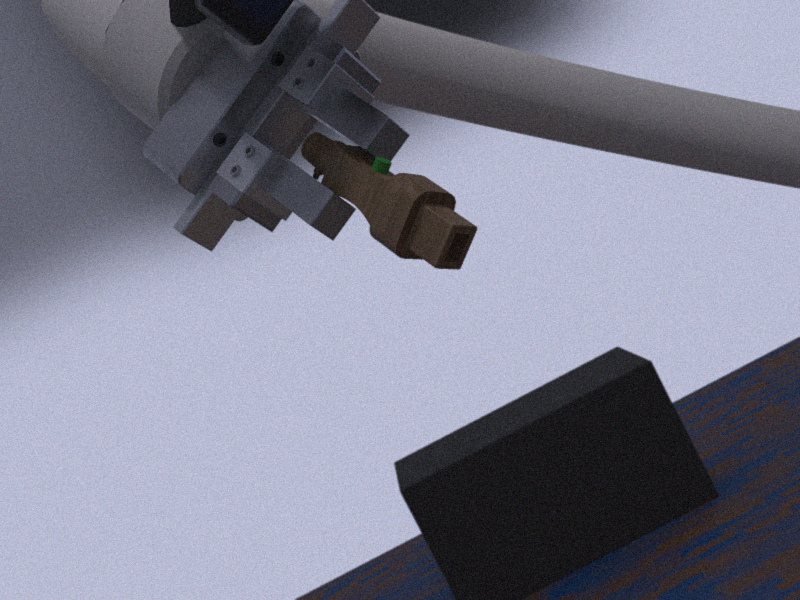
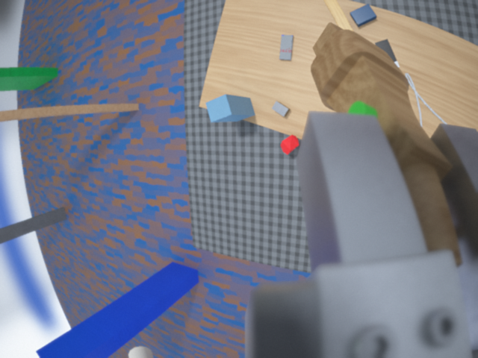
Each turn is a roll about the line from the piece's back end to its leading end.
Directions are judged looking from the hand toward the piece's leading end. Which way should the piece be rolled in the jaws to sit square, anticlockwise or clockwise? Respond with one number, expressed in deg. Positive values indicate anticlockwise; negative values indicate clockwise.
21
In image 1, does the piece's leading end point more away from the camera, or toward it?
toward
